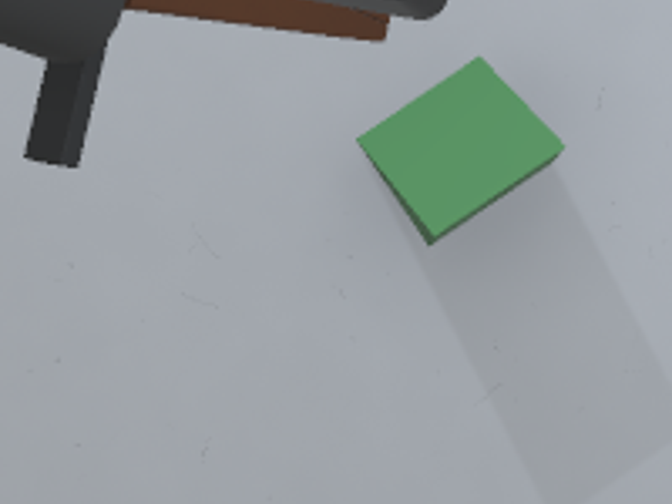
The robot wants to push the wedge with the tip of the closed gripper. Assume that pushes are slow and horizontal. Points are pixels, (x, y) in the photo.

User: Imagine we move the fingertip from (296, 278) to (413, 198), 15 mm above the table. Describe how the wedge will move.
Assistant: It slides along with almost no turn.
